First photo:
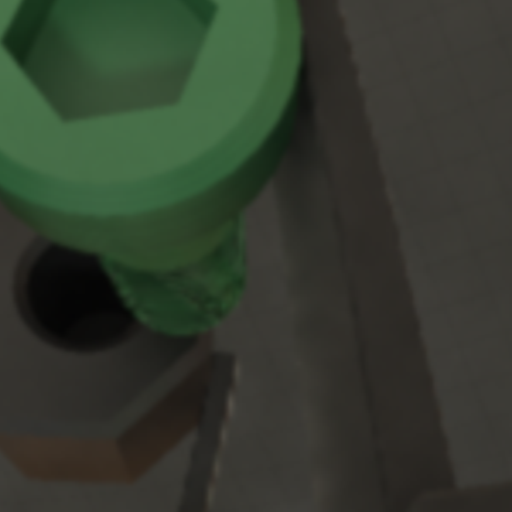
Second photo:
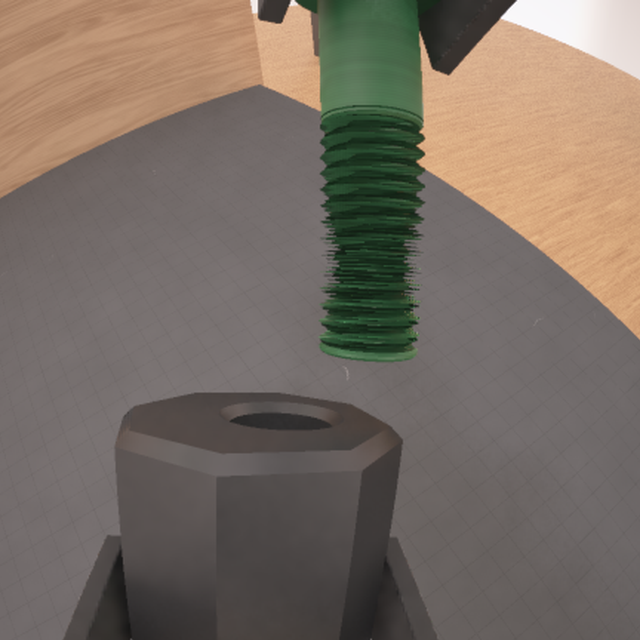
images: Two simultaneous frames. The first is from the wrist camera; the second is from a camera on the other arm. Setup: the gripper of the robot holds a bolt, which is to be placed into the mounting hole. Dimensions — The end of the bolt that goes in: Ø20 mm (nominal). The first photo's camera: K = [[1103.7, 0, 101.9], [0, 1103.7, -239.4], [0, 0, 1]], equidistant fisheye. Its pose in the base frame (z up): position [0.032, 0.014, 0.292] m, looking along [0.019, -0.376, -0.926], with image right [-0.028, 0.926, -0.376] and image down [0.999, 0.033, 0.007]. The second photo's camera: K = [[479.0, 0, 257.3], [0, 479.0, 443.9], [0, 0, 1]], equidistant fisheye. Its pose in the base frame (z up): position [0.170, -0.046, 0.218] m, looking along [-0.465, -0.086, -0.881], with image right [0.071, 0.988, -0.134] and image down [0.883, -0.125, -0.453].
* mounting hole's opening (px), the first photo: (85, 284)
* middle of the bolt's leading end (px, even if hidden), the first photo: (183, 275)
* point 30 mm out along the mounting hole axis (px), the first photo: (68, 222)
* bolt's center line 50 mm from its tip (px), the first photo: (154, 180)
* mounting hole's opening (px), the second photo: (281, 414)
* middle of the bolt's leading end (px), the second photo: (368, 352)
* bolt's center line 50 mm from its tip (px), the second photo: (371, 100)
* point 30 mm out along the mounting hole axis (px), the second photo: (288, 258)
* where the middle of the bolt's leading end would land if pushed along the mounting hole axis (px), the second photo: (362, 416)
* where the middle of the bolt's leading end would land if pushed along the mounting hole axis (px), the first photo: (183, 299)
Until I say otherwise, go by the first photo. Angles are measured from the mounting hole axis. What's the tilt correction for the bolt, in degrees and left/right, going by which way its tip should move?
4.1° left
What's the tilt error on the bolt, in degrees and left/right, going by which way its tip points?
4.1° right
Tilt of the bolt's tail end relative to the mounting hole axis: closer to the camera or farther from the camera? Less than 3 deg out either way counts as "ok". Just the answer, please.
closer
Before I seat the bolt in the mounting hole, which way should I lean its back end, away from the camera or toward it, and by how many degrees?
Away from the camera, by 4.3 degrees.
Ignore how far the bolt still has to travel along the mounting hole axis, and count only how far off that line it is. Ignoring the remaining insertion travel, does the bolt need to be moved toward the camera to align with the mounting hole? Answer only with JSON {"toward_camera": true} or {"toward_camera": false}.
{"toward_camera": false}
